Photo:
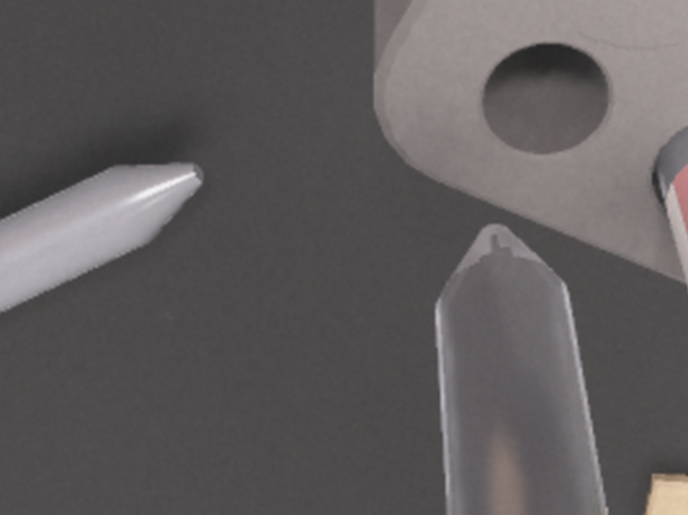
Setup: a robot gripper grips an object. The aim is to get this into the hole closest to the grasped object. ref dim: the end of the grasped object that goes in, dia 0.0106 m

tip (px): (494, 237)
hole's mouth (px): (546, 101)
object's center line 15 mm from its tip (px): (508, 357)
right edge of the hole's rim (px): (609, 92)
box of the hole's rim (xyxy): [482, 45, 609, 156]
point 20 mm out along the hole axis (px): (567, 222)
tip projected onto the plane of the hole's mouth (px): (482, 123)

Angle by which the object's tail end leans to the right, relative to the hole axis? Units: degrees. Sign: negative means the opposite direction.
0

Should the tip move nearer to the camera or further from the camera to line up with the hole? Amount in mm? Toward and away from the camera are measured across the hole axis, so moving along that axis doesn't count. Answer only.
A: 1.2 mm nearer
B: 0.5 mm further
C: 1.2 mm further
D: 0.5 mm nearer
A

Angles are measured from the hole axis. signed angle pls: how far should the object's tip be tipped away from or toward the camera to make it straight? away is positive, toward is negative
+2°

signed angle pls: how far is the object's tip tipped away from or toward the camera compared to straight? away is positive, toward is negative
-2°
